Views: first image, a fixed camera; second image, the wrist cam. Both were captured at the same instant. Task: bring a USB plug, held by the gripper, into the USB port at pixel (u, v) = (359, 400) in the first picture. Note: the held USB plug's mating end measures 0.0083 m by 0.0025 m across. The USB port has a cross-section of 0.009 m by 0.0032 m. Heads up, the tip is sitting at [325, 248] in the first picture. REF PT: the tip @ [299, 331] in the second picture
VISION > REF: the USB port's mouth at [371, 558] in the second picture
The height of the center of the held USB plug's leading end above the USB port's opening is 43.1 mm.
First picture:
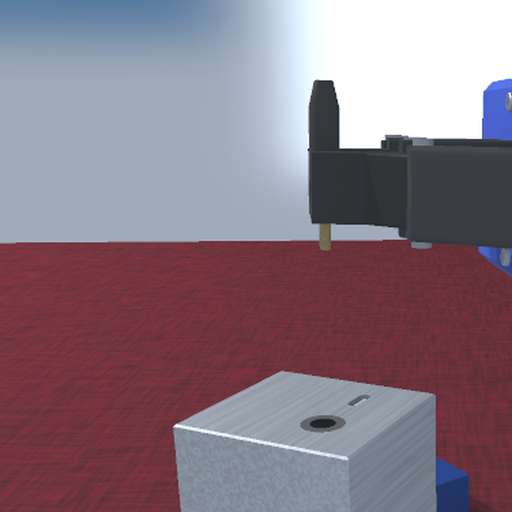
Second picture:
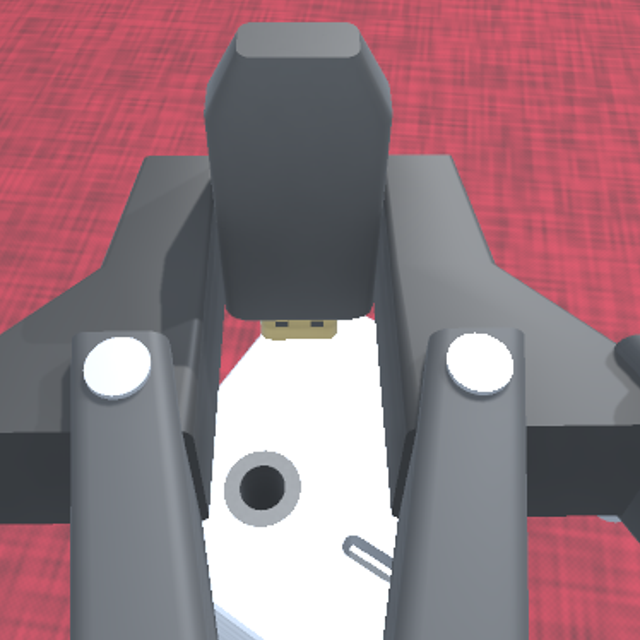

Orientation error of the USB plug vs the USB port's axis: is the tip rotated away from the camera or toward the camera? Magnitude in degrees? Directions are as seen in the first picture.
Toward, 2°
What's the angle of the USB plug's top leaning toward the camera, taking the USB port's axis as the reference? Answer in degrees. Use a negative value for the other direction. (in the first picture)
-2
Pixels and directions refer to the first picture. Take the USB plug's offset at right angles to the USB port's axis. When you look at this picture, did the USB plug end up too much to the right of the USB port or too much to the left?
left
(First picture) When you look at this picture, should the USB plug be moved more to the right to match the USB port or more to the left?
right
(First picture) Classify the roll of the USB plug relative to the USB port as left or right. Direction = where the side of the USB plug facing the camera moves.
Right
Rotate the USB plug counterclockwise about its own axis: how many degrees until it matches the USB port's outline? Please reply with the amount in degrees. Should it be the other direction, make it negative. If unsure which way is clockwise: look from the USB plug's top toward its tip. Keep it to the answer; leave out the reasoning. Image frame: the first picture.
-34
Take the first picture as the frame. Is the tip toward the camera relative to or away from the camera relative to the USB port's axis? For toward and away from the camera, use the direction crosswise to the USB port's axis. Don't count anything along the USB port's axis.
Toward
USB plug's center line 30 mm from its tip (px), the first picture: [323, 122]
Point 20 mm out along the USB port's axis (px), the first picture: [356, 328]
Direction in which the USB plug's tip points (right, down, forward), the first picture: [-0.02, 0.97, 0.23]
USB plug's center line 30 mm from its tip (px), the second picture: [298, 131]
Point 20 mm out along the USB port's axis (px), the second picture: [375, 493]
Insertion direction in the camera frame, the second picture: [0.02, 0.73, 0.69]
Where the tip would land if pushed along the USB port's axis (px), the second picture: [311, 503]
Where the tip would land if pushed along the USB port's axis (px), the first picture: [331, 412]
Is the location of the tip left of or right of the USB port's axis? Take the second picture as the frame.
Left
